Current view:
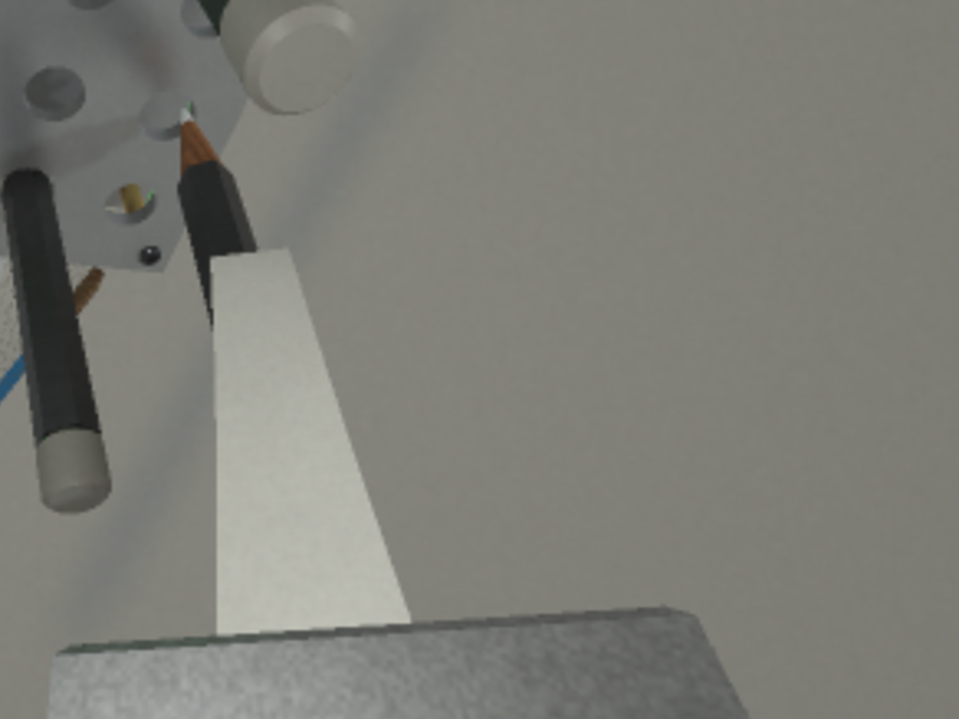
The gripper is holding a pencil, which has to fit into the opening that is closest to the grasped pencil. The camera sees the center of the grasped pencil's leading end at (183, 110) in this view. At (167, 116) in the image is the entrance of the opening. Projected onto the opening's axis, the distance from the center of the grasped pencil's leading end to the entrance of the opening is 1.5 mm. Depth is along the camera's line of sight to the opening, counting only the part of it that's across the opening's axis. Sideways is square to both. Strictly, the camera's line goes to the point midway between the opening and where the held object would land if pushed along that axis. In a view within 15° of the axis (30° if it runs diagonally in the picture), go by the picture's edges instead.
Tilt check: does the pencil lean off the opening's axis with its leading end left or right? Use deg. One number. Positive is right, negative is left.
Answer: 5
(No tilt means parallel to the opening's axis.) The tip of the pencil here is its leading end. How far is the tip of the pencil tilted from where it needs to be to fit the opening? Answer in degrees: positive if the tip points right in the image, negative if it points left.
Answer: +5°
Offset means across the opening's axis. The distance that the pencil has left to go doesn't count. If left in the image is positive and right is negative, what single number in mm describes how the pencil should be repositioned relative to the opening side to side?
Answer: +3.3 mm
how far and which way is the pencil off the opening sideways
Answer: 3.3 mm right
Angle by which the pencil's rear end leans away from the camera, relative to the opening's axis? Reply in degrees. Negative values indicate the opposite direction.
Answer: 2
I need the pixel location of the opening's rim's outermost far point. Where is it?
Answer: (177, 137)
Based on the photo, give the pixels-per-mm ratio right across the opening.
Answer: 5.2
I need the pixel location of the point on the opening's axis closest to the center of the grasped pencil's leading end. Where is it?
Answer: (169, 120)
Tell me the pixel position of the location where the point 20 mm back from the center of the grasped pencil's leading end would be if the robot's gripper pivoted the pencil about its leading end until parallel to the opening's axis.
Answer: (213, 174)
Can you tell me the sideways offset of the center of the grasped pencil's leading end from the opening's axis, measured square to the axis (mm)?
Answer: 3.4
